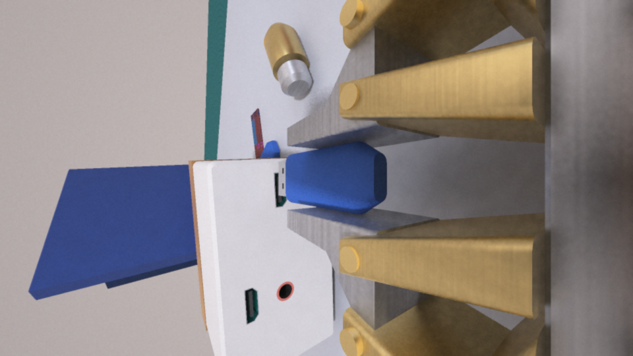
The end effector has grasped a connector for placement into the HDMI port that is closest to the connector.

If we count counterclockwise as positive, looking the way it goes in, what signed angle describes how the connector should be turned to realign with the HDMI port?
5°
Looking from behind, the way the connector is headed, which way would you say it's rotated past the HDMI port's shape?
Clockwise.
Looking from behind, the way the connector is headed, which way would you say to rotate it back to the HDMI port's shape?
Counterclockwise.
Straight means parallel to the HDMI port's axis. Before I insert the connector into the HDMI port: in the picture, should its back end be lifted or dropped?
Dropped
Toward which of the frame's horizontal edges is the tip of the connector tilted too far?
Toward the bottom edge
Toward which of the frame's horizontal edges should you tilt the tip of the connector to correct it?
Toward the top edge
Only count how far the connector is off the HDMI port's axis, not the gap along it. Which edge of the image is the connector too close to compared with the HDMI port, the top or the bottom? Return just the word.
top
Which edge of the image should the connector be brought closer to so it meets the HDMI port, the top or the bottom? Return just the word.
bottom
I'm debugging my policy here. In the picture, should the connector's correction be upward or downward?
Downward
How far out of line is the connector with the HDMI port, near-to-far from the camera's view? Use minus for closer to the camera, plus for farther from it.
-1 mm
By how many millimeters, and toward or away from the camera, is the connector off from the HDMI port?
1 mm toward the camera.
